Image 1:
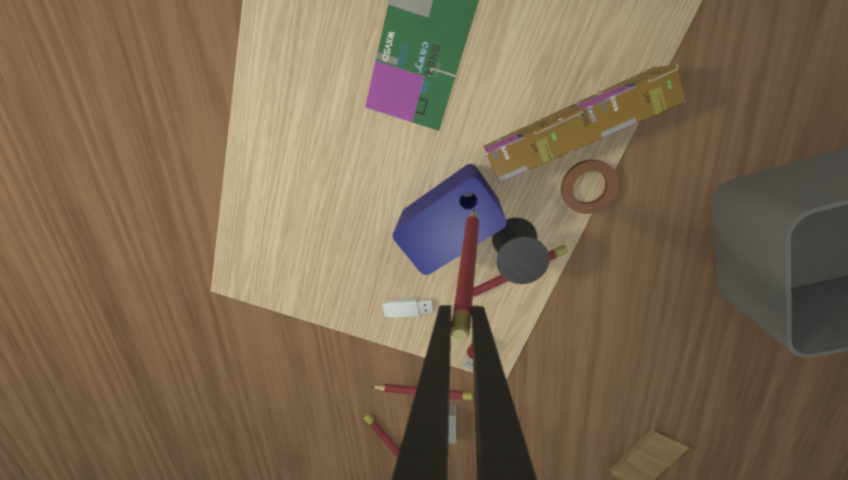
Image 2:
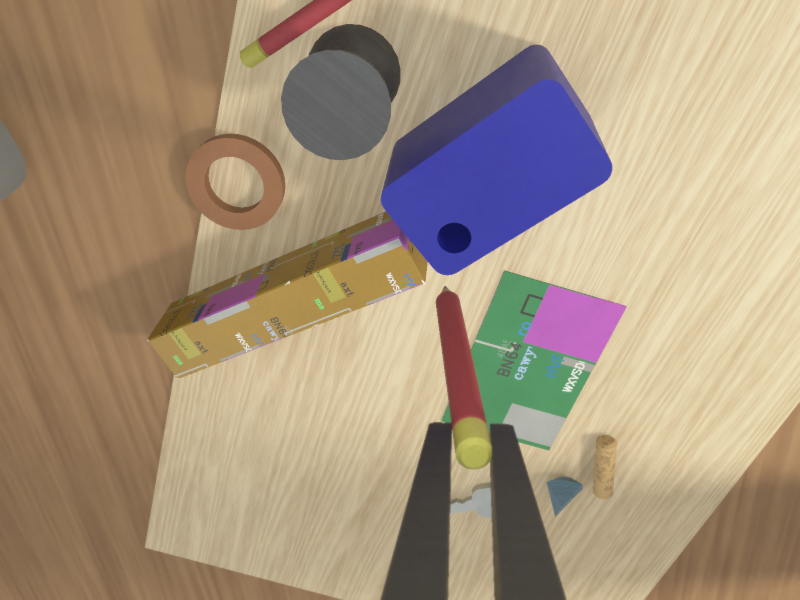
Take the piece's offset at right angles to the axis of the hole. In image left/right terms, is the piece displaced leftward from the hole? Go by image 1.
No
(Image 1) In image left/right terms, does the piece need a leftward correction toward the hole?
Yes
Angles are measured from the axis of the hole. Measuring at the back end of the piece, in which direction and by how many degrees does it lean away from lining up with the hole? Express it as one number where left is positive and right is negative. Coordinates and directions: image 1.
+6°
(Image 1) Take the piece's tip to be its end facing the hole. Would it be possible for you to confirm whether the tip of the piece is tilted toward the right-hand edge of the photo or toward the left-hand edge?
It is tilted toward the right-hand edge.
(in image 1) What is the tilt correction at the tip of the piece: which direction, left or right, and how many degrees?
Left, 6°
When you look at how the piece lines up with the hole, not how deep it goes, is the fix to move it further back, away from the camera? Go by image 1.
Yes
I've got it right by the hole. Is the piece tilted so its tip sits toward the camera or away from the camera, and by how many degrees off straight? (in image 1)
Tip toward the camera, 10°
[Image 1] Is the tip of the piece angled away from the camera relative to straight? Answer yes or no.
no
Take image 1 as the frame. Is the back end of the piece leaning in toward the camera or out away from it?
away
